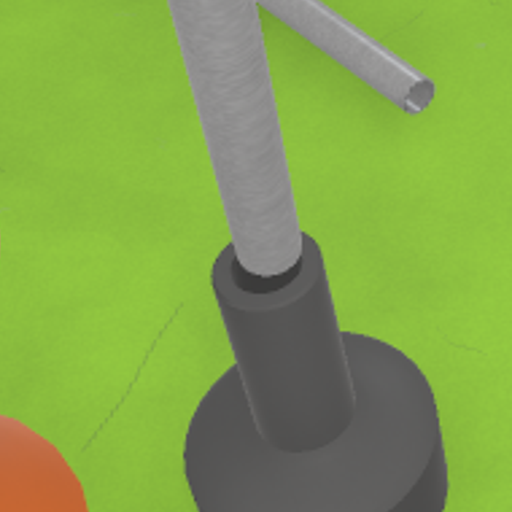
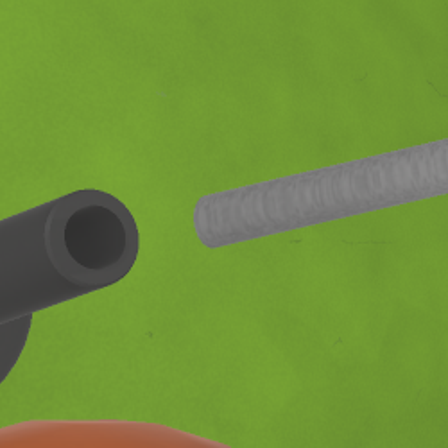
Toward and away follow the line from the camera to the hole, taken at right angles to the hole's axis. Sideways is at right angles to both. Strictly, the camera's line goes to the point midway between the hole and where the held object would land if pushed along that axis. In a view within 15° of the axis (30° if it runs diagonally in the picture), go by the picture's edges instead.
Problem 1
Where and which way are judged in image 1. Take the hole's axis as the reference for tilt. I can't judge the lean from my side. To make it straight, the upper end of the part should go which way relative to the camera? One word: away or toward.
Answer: away

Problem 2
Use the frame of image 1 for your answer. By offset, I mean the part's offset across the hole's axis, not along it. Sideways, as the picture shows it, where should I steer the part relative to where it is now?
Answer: Further left

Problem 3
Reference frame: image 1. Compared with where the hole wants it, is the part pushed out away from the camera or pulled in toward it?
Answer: Pulled in

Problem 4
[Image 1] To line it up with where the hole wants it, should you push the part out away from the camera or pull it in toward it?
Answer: Push out
